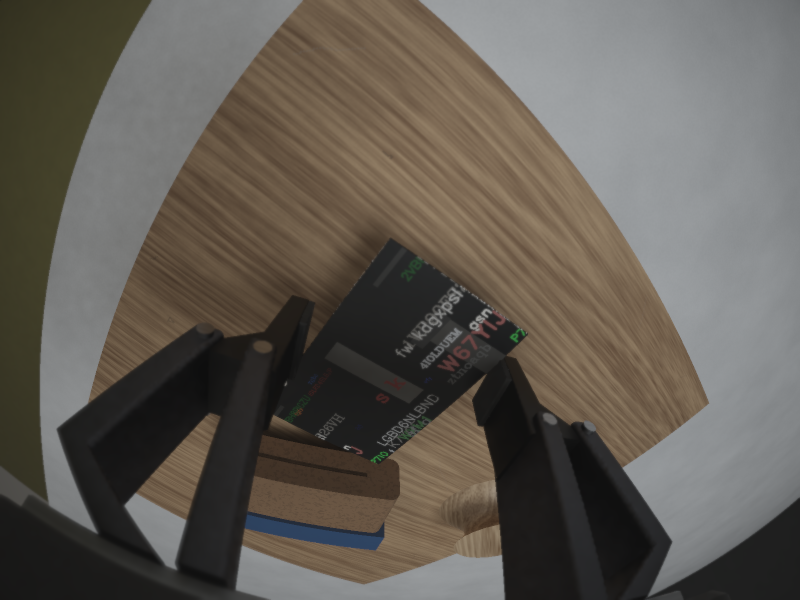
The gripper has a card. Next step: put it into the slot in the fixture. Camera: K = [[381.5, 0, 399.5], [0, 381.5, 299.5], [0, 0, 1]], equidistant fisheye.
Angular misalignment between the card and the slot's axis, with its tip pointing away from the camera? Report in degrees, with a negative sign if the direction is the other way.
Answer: 0
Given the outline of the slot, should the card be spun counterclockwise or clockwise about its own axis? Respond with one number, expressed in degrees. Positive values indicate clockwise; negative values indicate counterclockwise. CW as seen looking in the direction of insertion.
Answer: -3
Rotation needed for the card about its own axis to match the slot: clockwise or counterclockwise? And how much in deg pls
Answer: 3 degrees counterclockwise
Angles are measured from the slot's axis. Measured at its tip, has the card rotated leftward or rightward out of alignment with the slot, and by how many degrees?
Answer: Leftward, 20°
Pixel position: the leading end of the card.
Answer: (323, 439)
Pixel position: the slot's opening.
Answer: (307, 464)
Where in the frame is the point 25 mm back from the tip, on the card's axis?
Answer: (355, 407)
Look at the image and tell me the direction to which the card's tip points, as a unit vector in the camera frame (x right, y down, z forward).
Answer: [-0.59, 0.69, 0.42]
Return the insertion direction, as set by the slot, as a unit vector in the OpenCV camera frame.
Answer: [-0.27, 0.83, 0.49]
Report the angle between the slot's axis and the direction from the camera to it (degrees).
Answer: 33
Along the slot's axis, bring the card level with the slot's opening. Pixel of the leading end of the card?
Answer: (317, 468)
